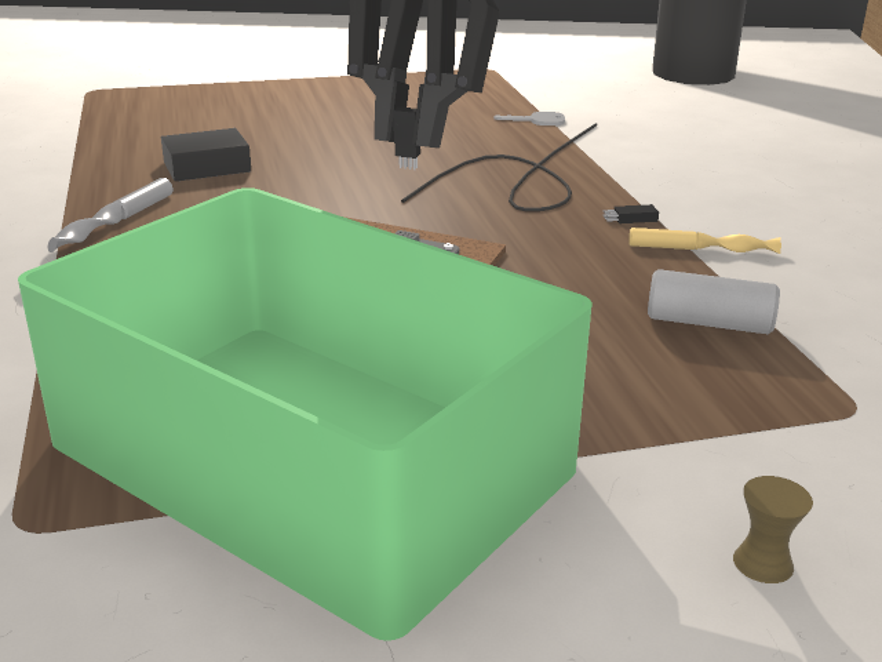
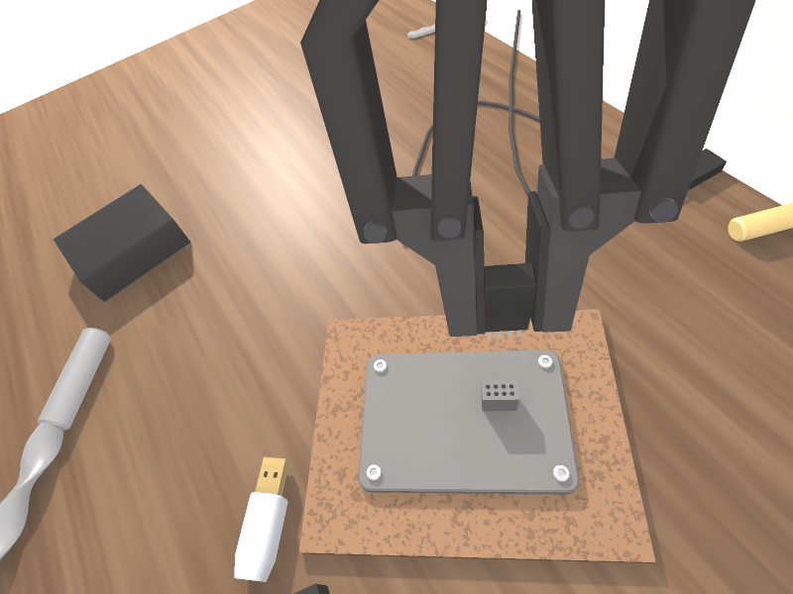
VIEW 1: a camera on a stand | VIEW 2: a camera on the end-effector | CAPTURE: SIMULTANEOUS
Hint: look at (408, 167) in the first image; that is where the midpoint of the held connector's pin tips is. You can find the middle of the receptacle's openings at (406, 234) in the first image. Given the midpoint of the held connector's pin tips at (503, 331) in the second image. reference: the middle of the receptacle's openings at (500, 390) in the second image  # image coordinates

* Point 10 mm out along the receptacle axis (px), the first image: (406, 216)

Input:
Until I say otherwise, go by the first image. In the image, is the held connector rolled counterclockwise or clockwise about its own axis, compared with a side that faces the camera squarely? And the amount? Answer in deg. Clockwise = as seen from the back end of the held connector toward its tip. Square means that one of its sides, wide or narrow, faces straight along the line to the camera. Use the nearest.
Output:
Can't tell exactly from this view: somewhere between 53° clockwise and 16° clockwise. A closer look or another angle would help.

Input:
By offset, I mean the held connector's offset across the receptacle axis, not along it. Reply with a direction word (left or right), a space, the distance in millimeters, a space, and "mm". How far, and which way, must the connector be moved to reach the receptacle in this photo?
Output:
left 1 mm

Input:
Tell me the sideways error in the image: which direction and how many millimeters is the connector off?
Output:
Right, 1 mm

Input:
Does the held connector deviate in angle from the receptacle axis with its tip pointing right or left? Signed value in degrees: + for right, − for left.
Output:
2

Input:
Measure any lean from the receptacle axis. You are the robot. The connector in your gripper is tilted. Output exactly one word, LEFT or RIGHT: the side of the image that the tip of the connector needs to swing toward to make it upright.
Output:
LEFT
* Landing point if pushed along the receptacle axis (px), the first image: (408, 231)

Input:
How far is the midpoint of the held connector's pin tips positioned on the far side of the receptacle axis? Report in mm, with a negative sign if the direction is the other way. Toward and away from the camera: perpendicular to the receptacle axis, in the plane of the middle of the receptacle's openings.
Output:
3

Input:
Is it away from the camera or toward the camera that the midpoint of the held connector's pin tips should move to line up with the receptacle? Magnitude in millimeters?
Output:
Toward, 3 mm
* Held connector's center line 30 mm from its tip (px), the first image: (405, 109)
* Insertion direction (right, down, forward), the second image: [0.14, 0.54, 0.83]
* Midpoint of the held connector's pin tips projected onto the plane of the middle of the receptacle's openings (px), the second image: (498, 380)
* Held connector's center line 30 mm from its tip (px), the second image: (509, 275)

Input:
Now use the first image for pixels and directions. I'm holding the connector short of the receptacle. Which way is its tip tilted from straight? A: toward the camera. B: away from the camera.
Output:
B

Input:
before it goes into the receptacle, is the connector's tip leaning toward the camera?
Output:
no
